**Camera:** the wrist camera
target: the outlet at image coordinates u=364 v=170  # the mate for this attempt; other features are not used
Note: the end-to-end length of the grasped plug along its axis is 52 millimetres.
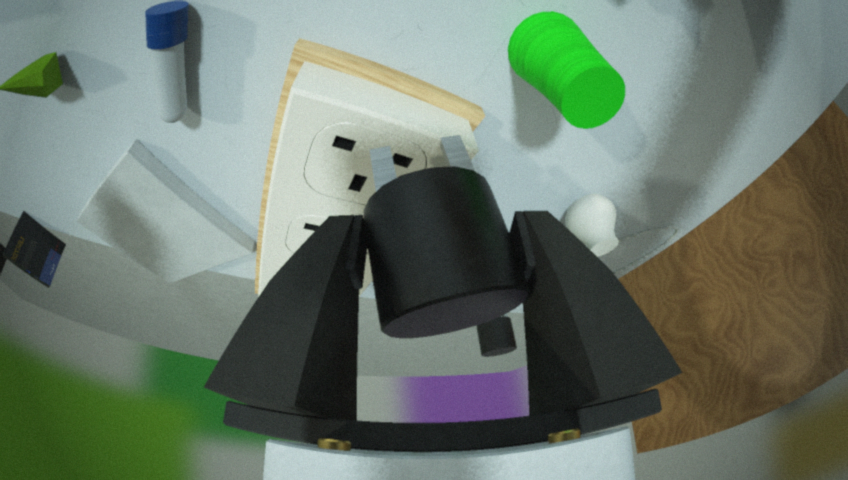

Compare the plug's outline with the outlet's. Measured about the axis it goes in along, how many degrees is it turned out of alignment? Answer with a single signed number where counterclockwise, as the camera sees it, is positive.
+30 degrees

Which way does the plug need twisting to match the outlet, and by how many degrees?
Clockwise, 30°

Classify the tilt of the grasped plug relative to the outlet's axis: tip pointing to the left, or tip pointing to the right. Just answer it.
Left

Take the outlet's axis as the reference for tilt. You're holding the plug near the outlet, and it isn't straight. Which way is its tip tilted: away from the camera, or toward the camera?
toward

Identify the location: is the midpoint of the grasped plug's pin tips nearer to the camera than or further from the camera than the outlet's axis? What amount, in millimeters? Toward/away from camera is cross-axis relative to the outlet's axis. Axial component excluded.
Nearer, 9.6 mm

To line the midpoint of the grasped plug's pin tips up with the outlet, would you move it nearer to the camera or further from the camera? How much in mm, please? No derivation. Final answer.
Further, 9.6 mm
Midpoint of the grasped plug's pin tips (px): (416, 165)
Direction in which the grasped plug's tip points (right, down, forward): [-0.21, -0.86, 0.46]
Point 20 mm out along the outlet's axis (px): (362, 211)
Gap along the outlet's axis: 8.9 mm
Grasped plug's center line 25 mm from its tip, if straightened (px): (423, 224)
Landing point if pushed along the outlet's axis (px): (414, 148)
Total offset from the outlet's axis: 20.9 mm
